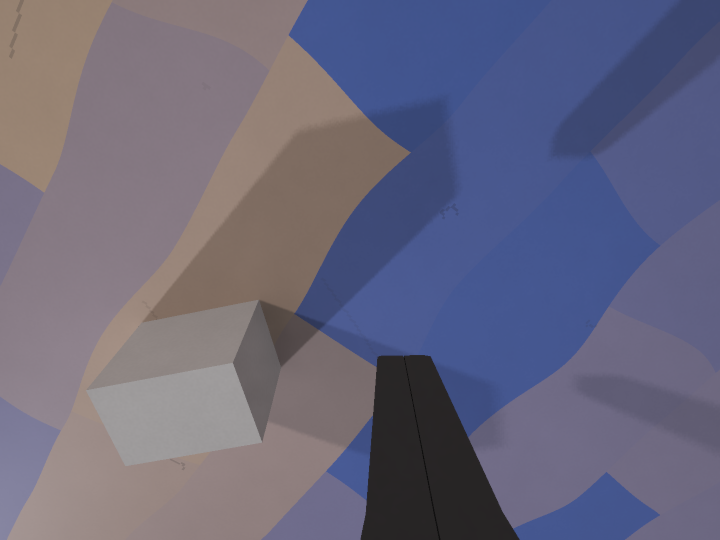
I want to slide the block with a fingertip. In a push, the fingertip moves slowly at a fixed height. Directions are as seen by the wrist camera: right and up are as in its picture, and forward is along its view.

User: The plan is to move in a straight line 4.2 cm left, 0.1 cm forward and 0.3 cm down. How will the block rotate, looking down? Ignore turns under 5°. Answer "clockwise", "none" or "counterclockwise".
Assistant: counterclockwise

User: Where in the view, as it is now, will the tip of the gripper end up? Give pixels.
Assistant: [228, 374]
